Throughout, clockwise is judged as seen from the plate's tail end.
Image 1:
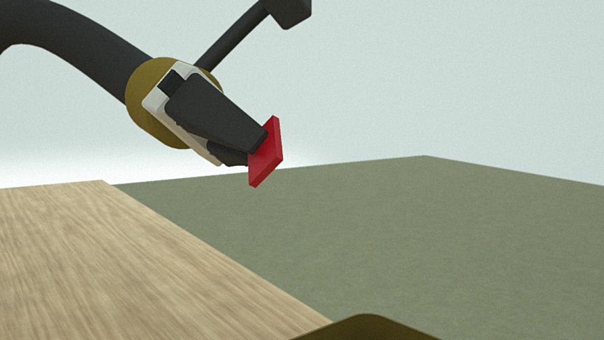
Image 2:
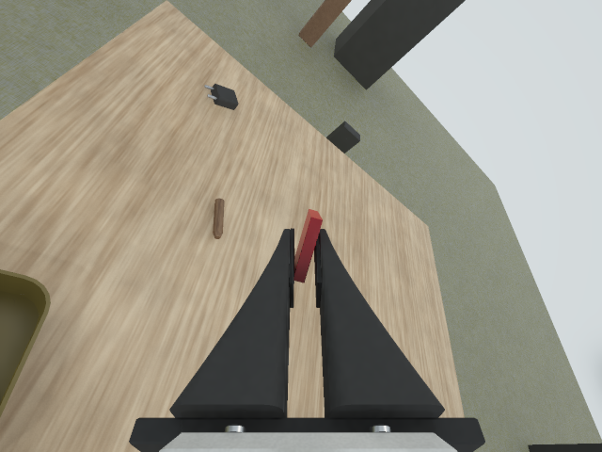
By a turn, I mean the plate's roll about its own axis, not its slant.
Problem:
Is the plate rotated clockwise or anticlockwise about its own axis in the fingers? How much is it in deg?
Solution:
16° clockwise
